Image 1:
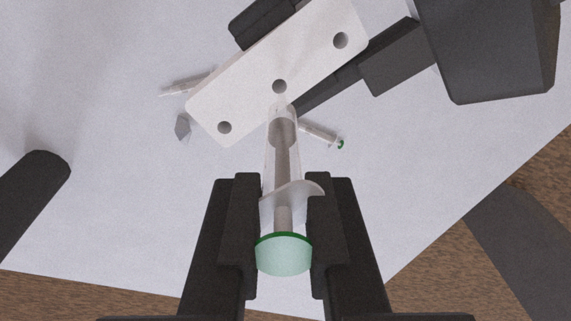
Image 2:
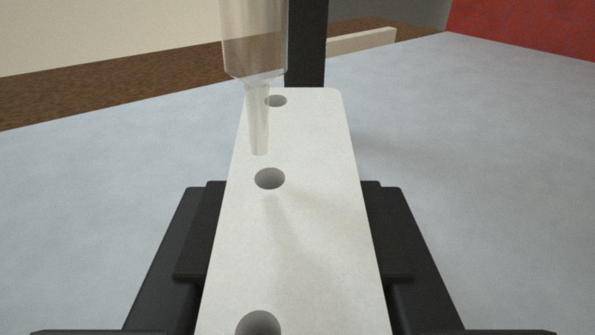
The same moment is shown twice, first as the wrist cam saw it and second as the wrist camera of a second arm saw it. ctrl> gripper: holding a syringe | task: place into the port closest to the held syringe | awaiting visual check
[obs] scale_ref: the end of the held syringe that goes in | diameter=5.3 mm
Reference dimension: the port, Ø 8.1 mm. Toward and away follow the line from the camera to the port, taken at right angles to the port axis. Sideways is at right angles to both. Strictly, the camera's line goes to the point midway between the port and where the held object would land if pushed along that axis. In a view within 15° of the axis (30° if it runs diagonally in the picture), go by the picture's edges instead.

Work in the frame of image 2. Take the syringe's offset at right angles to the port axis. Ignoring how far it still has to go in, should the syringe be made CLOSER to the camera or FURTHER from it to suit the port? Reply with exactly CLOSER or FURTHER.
CLOSER

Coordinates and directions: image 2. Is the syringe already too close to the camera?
No

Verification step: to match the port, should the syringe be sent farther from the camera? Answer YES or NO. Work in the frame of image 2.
NO

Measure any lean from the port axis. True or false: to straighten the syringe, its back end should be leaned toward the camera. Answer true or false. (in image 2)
true

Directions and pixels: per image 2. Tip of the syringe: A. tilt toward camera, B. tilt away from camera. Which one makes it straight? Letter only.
B

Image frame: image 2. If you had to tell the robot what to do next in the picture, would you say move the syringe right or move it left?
I'd say move it right.

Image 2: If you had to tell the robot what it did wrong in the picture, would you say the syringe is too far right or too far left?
I'd say it's too far left.

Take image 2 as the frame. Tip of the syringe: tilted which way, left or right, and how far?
3° to the left
